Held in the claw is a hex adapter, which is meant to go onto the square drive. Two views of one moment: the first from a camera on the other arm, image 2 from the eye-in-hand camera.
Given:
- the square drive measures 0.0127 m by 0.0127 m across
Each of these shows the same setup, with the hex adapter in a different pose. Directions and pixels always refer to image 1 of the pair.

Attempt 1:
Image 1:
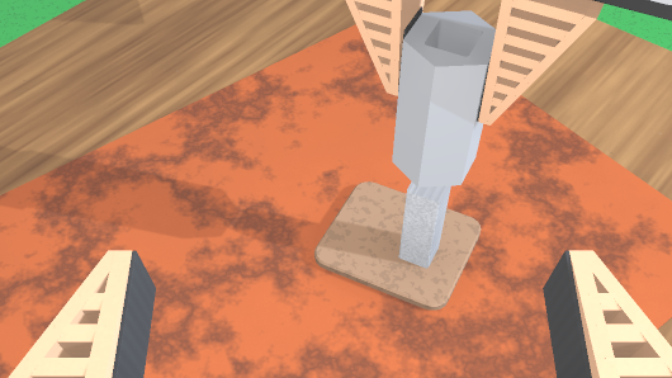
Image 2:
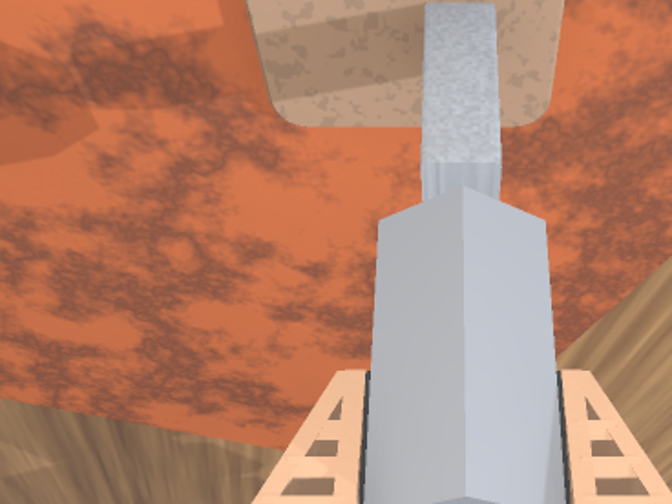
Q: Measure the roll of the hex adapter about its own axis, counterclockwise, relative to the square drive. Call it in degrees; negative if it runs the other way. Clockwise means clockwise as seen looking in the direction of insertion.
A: 0

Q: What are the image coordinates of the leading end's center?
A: (433, 160)

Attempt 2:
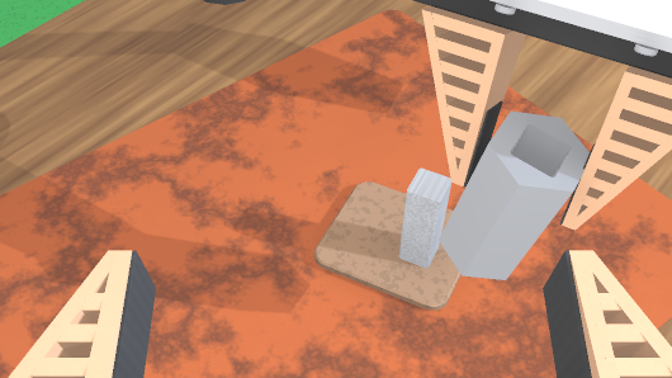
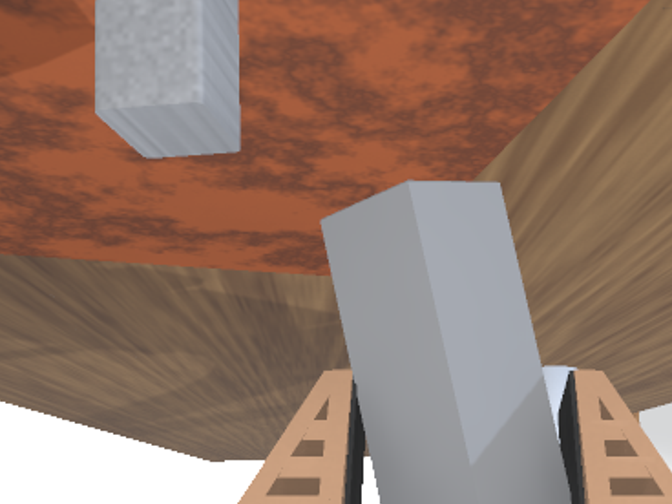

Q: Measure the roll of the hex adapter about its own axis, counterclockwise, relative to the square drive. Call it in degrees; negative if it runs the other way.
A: -5

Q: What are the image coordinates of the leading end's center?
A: (481, 245)

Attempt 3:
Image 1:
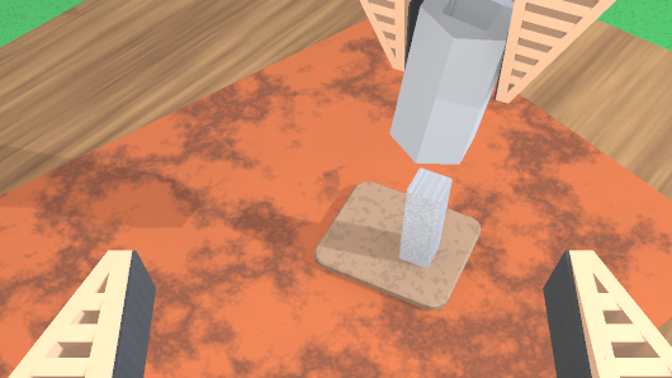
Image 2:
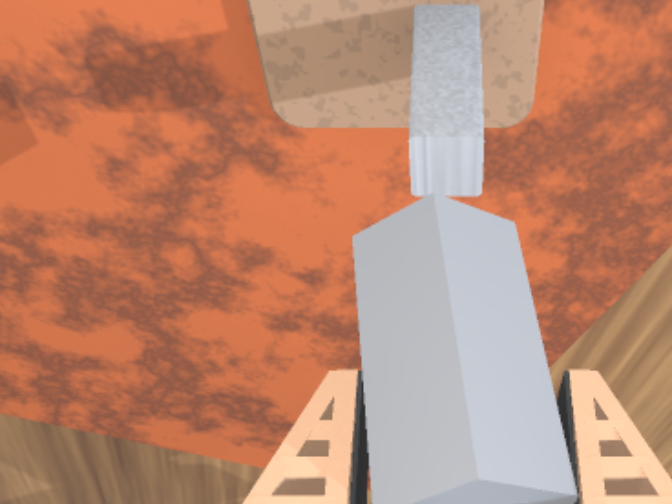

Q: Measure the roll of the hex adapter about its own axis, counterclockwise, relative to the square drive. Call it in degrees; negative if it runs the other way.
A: 0

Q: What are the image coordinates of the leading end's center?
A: (432, 135)
